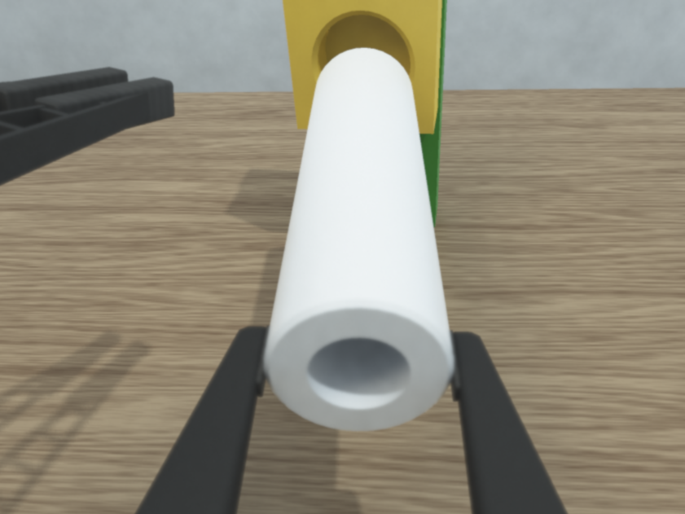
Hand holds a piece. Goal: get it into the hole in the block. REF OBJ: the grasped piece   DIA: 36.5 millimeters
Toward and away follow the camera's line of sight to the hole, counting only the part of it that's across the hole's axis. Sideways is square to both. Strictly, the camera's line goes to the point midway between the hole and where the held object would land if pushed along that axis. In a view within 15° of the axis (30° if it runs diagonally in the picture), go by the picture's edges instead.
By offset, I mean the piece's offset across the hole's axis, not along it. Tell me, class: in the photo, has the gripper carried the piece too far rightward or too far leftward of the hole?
It has carried it too far rightward.
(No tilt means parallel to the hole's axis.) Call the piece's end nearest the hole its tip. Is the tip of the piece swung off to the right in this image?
No.
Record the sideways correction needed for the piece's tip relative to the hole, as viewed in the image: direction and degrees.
Right, 7.8°
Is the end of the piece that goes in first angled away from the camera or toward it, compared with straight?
away
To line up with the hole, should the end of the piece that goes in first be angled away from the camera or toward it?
toward
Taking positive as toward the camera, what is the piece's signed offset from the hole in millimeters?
-2.9 mm
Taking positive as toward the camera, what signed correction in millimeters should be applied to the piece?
+2.9 mm
